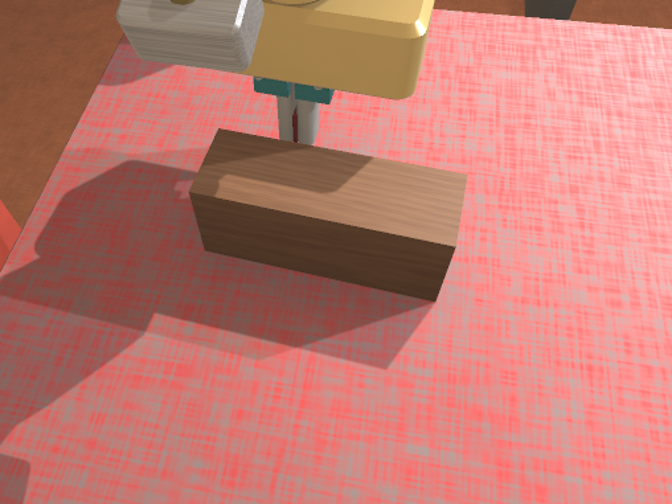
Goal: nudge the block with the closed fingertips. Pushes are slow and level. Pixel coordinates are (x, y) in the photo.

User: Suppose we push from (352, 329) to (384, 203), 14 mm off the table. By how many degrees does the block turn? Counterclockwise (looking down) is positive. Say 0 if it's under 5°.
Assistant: 42
